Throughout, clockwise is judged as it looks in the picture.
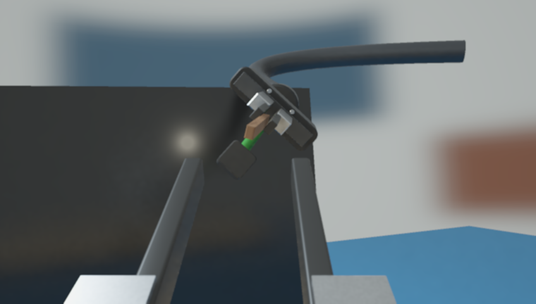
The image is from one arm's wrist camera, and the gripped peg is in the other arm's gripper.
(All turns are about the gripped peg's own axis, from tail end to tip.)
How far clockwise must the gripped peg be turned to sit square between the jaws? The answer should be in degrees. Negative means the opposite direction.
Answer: 29
